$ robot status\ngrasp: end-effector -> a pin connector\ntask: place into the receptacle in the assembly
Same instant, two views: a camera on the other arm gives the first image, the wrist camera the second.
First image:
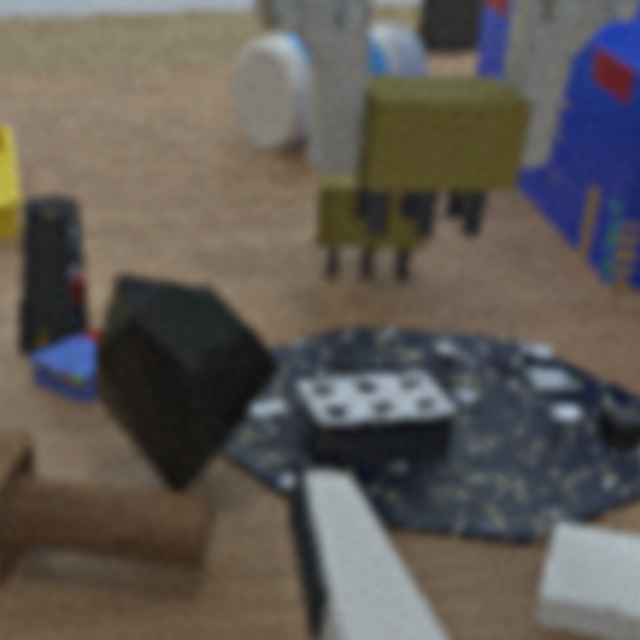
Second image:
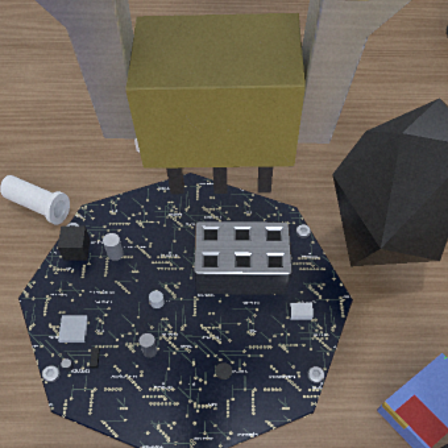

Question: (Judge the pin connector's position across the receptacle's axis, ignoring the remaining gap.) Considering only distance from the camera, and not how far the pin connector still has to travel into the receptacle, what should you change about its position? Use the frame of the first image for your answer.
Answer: Move it closer to the camera

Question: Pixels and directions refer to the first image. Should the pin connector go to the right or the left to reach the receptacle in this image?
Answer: The left

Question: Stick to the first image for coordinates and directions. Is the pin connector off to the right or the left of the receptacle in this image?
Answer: The right

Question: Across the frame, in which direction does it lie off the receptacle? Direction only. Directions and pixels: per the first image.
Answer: right

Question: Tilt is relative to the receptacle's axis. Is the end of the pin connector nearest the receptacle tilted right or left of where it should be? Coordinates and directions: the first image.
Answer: left
